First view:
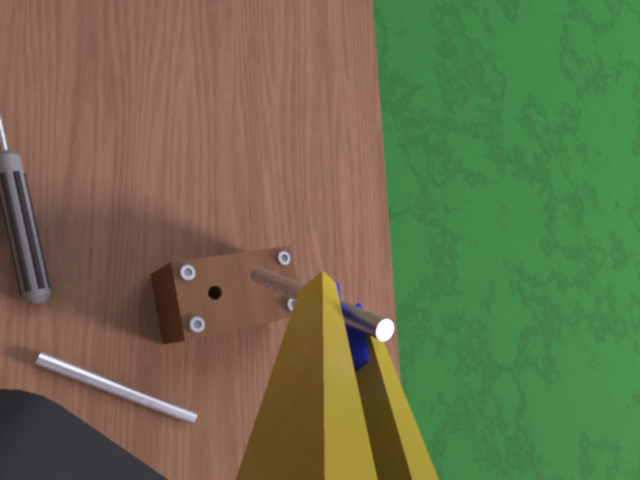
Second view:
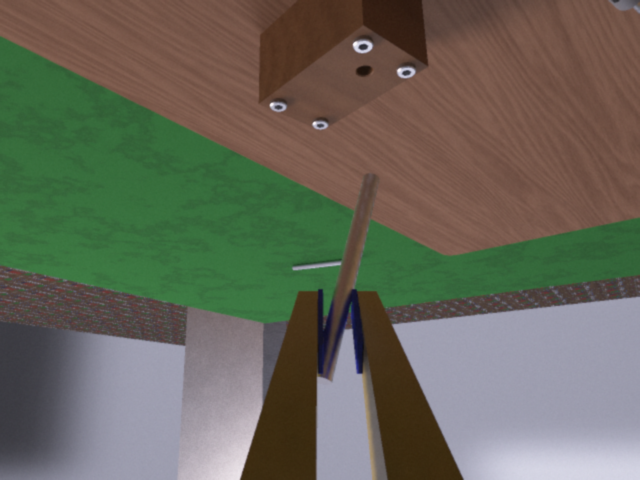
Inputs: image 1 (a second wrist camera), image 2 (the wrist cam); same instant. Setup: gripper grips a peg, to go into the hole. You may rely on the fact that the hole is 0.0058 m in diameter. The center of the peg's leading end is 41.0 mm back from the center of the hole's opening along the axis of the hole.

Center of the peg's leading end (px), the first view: [257, 274]
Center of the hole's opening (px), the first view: [214, 292]
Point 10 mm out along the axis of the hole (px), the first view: [223, 289]
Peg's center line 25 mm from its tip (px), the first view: [293, 289]
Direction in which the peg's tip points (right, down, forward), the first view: [-0.55, -0.15, 0.82]
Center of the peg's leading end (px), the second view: [371, 178]
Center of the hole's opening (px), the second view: [364, 71]
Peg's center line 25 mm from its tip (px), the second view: [356, 240]
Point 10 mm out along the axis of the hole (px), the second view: [365, 95]
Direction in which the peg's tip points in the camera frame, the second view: [0.24, -0.82, 0.52]
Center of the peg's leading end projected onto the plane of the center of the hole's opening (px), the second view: [365, 73]
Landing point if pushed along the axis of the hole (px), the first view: [216, 289]

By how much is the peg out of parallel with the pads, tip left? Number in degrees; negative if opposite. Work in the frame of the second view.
-13.7

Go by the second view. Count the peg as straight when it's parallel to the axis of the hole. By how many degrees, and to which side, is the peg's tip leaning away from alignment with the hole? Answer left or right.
13.1 degrees, right

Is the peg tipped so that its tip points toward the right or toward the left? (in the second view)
Its tip points toward the right.

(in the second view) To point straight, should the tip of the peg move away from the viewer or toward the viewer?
toward

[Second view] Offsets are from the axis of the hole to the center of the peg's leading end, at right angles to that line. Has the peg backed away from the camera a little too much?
Yes

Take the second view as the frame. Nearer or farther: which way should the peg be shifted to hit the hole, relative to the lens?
Nearer
